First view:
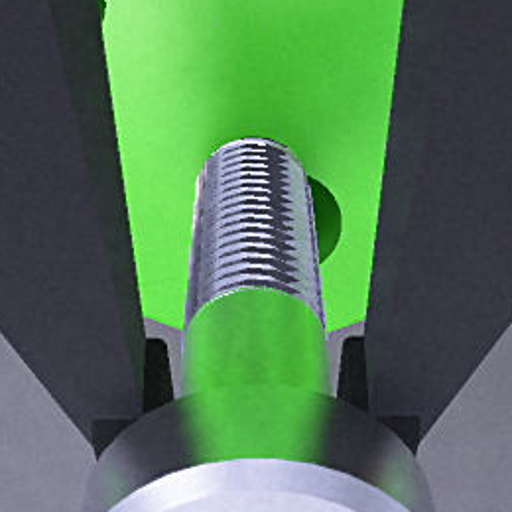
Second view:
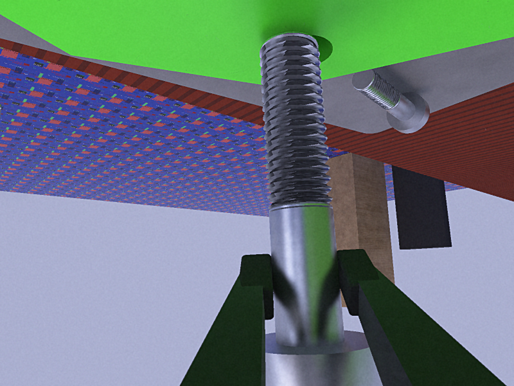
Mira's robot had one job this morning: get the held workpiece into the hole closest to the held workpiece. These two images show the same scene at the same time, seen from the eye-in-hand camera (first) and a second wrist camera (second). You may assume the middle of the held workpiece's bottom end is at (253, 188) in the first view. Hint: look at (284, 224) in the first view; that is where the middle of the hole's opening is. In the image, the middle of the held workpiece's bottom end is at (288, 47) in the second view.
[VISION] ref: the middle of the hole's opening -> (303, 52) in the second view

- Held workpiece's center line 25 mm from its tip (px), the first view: (253, 253)
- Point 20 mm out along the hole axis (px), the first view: (284, 276)
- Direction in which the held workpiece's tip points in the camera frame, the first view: [-0.01, -0.51, 0.86]
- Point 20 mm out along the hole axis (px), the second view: (305, 105)
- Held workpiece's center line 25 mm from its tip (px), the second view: (294, 119)
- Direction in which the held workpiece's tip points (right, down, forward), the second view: [-0.05, -0.98, 0.20]
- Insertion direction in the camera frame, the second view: [-0.02, -0.98, 0.20]
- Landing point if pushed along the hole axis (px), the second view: (288, 38)
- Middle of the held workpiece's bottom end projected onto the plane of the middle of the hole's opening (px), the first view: (253, 180)
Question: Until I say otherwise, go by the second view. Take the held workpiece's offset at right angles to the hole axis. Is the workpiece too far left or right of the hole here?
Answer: left
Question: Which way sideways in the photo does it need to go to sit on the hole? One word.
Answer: right
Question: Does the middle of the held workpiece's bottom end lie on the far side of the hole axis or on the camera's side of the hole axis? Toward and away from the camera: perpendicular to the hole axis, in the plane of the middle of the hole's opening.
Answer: Camera's side
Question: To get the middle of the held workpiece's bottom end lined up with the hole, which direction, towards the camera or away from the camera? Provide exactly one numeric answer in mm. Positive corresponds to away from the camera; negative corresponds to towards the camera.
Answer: 8.9
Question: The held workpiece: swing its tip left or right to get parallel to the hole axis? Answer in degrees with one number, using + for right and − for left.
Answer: 1.4
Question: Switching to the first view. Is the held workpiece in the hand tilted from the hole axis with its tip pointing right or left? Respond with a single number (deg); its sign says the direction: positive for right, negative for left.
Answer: -1.4
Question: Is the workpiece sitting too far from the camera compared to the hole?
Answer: No
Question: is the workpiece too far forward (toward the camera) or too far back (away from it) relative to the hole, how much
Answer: too far forward, 8.4 mm
